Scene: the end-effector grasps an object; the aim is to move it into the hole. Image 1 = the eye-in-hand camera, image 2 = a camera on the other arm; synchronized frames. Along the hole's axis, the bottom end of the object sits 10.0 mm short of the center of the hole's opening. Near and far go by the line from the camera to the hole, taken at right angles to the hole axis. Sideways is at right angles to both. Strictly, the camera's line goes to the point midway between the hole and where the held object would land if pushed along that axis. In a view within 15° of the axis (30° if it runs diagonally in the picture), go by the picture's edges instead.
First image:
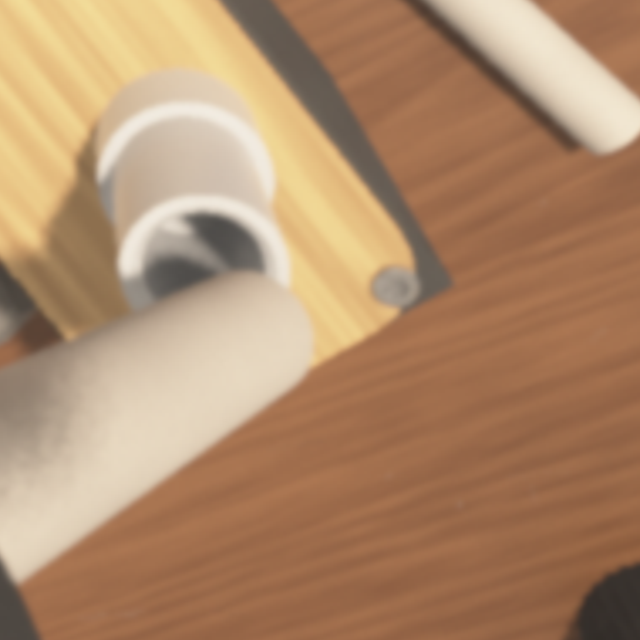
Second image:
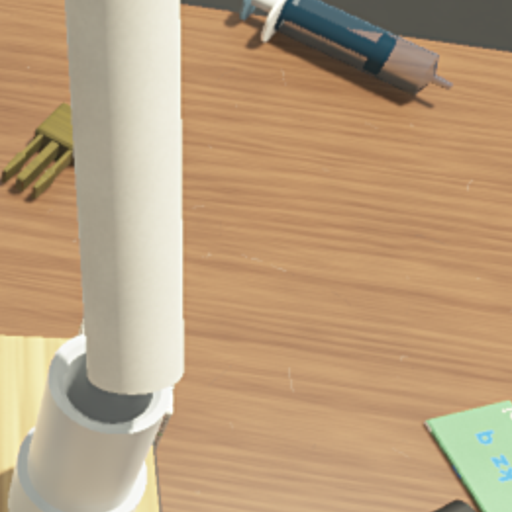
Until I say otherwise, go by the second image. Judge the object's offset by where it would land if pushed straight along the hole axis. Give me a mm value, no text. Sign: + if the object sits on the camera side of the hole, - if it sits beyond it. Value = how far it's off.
4
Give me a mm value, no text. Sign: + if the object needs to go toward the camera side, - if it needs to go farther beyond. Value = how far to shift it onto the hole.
-4
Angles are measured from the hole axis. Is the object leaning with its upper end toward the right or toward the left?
Its upper end is leaning toward the left.
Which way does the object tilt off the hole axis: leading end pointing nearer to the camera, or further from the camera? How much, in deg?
23 degrees nearer
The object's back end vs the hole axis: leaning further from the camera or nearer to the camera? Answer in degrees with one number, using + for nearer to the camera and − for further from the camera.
-23
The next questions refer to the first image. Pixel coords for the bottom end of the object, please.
[249, 333]
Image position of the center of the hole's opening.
[203, 271]
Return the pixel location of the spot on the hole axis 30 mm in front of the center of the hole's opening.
[231, 402]
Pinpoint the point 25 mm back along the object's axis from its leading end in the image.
[172, 376]
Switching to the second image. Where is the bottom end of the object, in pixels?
[134, 371]
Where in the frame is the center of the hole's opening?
[109, 381]
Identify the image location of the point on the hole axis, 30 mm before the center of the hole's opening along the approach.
[148, 261]
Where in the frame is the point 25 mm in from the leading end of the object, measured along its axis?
[129, 217]
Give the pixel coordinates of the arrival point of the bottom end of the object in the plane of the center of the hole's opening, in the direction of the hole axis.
[122, 406]
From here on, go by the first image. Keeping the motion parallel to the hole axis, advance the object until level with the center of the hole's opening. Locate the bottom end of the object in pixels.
[239, 293]
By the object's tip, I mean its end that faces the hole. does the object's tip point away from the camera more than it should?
yes
